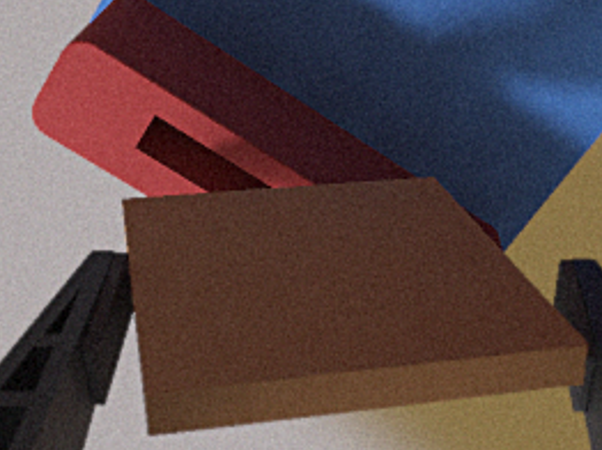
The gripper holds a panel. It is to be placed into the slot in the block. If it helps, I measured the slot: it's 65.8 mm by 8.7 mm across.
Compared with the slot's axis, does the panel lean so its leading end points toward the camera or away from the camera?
Away
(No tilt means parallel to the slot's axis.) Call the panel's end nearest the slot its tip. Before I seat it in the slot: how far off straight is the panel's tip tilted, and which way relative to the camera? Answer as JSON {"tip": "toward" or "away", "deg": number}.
{"tip": "away", "deg": 5}
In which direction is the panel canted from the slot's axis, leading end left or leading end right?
Left
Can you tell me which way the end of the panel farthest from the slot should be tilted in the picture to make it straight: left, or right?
Left
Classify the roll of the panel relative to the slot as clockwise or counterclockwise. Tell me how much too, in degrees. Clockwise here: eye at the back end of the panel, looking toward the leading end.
Counterclockwise, 33°
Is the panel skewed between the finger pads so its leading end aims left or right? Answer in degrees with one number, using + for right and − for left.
-14
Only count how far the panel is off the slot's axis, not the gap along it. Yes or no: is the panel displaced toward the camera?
Yes
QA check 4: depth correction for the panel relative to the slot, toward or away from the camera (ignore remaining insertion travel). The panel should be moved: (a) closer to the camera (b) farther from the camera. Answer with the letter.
b
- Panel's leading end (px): (283,203)
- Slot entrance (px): (279,214)
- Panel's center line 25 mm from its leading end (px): (306,248)
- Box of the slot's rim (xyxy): [134, 114, 415, 305]
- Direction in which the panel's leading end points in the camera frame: [-0.25, -0.42, 0.87]
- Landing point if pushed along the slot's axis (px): (286,185)
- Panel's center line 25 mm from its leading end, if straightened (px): (272,254)
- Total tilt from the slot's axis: 14°
